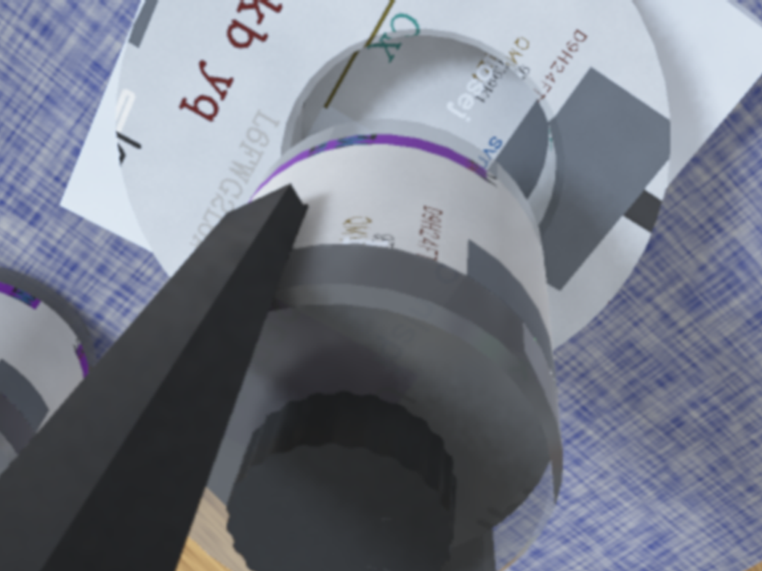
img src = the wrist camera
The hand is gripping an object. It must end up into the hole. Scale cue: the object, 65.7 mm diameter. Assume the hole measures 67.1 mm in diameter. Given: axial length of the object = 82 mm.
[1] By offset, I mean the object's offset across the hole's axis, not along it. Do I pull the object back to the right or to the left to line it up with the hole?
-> right
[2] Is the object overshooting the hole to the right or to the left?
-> left
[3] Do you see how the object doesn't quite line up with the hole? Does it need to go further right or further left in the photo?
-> It needs to go further right.
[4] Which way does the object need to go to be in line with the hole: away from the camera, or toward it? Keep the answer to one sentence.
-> It needs to go toward the camera.
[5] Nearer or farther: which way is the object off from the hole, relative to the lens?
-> Farther
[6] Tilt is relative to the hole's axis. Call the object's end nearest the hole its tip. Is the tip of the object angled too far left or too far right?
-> Too far right
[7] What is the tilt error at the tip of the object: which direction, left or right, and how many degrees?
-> Right, 1.9°
